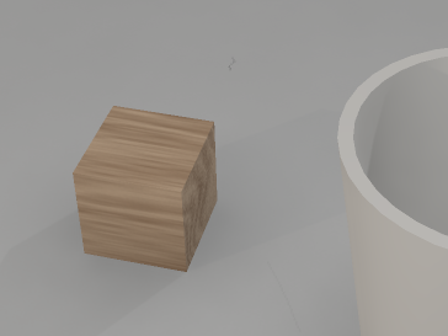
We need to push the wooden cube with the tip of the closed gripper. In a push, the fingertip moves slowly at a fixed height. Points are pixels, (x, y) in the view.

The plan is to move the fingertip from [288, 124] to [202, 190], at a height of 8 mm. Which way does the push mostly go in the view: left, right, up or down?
left

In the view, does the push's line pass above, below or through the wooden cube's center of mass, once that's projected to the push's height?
Below it

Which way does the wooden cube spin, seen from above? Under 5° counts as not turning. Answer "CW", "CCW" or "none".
CW
